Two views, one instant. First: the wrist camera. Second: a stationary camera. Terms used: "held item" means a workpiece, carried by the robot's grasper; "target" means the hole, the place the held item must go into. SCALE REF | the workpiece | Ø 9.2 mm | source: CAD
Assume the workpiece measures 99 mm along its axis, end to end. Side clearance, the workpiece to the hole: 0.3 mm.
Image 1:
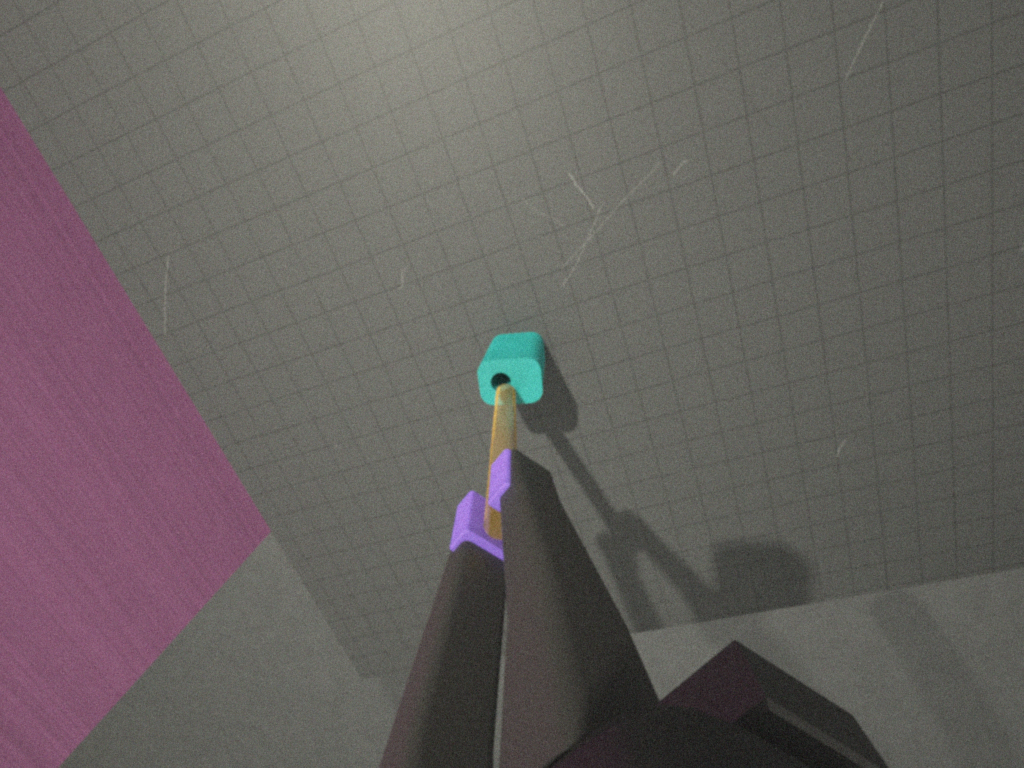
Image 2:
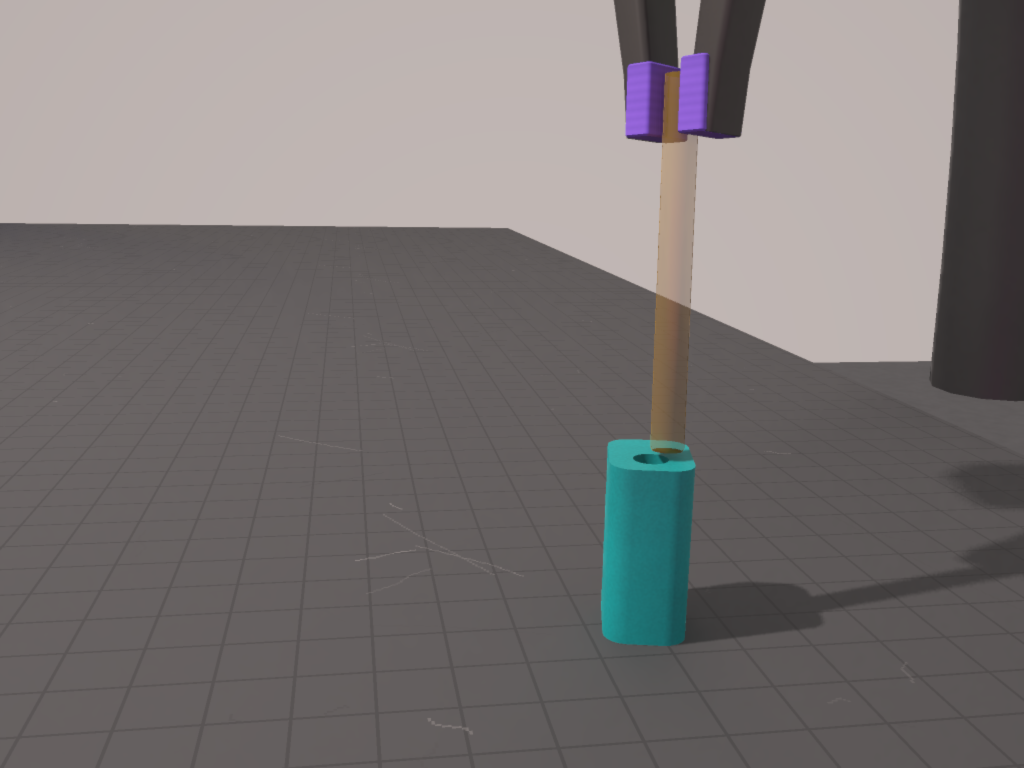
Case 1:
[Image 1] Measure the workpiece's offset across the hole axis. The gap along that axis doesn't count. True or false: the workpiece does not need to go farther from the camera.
True
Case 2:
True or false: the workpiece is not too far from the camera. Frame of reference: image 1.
False
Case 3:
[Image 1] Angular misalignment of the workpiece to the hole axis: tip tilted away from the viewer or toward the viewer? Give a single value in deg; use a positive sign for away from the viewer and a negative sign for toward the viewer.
+2
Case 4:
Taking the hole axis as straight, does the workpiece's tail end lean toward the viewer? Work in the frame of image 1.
yes
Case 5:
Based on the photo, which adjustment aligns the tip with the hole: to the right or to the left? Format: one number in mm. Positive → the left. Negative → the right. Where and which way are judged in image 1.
+3.6
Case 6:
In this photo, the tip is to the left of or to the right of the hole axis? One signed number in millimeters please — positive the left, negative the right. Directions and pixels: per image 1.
-3.6
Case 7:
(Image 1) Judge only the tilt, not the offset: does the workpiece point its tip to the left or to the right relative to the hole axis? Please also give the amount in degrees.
5 degrees left
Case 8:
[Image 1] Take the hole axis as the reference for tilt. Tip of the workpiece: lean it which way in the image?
Right
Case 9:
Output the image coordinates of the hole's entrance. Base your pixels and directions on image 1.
(500, 382)
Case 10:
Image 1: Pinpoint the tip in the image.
(505, 392)
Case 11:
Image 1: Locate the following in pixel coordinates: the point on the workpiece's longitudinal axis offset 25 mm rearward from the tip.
(505, 413)
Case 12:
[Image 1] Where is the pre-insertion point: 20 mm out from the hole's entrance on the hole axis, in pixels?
(495, 398)
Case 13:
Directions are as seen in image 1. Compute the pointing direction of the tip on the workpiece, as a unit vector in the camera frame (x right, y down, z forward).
[0.00, -0.34, 0.94]
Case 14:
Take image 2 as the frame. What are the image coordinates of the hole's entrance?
(650, 459)
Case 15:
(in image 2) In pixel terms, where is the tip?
(667, 450)
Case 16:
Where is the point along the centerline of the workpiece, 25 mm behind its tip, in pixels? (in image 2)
(670, 358)
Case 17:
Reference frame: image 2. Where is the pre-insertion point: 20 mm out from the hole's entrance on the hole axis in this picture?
(654, 386)
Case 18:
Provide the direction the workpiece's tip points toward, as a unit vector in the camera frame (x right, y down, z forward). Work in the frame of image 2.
[-0.02, 0.99, 0.13]
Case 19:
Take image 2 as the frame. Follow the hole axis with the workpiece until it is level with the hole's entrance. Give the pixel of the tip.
(666, 457)
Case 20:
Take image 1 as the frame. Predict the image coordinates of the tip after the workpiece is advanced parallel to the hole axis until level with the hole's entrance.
(506, 390)
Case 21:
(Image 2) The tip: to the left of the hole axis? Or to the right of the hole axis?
right
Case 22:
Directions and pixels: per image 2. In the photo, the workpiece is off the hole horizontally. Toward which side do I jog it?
The left side
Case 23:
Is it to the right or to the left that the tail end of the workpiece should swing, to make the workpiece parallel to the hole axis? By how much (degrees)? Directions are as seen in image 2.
1 degree right
